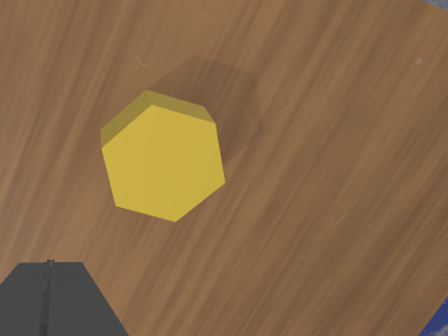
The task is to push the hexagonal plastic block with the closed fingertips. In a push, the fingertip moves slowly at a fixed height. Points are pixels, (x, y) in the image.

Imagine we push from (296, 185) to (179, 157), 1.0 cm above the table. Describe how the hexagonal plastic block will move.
It slides along with almost no turn.
